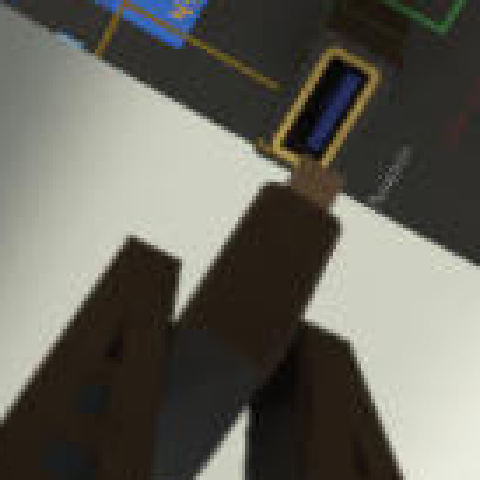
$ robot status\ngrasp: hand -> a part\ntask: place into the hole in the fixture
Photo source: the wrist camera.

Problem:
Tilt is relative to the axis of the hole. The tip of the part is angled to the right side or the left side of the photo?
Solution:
It is angled to the right side.
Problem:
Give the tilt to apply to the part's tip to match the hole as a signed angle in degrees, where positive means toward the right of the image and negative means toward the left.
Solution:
-5°
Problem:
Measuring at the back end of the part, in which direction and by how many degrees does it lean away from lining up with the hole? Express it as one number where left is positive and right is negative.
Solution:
+5°
